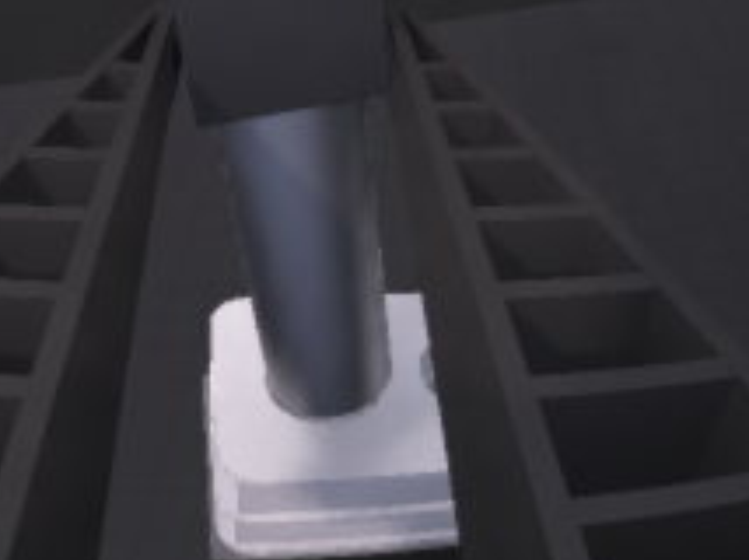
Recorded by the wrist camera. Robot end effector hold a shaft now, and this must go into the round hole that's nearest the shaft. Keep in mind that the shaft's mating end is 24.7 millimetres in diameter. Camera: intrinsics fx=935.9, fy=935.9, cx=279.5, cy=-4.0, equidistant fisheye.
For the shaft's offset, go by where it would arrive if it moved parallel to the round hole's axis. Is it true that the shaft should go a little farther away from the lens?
Yes
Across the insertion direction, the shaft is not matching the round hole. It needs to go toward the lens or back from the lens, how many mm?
Back from the lens, 10.5 mm.
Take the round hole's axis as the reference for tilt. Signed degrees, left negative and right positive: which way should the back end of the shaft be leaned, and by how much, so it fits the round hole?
+11°
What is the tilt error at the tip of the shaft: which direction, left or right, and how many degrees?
Right, 11°
